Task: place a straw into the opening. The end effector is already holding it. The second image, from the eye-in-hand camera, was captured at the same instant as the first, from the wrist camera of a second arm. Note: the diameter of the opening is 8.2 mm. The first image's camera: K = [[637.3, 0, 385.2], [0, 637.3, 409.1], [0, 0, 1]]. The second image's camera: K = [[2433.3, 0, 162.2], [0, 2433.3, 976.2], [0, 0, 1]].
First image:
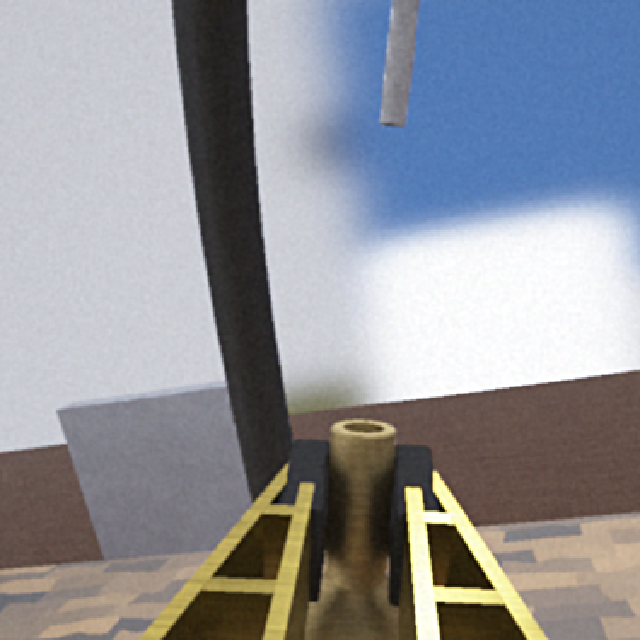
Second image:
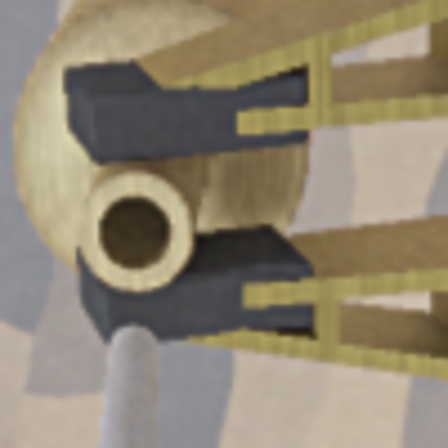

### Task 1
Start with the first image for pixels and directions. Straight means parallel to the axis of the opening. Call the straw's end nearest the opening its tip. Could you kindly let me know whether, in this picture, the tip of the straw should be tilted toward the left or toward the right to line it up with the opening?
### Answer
The tip should be tilted toward the right.

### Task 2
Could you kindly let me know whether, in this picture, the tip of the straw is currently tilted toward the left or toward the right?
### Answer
The tip is tilted toward the left.

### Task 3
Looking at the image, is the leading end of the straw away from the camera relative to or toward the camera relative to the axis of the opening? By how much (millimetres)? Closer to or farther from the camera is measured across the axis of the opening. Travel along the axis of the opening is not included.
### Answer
Toward, 4 mm

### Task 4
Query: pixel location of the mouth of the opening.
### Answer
(363, 427)

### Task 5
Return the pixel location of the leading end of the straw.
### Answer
(392, 125)

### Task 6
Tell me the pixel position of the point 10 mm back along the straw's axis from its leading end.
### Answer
(399, 59)

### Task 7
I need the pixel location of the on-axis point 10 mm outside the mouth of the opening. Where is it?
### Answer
(366, 376)

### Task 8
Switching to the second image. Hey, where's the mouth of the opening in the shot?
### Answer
(134, 232)

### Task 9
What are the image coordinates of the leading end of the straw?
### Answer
(134, 351)

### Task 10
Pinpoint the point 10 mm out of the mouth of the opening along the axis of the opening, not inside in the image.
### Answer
(127, 255)

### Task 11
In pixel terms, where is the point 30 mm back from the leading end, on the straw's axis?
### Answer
(128, 437)

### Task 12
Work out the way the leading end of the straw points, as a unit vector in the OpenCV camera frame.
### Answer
[0.00, -0.46, 0.89]

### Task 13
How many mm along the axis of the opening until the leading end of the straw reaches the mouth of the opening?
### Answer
54 mm

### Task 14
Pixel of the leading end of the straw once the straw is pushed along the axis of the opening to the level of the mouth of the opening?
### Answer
(171, 212)

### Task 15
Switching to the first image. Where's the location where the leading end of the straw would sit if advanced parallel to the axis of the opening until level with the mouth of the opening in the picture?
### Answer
(374, 433)

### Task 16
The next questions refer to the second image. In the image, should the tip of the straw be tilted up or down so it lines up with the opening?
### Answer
up

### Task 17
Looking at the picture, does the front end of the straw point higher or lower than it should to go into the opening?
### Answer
lower

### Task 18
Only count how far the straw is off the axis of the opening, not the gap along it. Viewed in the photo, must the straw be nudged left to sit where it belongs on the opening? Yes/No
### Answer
Yes

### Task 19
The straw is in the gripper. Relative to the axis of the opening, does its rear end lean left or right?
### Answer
Right

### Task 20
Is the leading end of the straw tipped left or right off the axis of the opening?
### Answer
Left
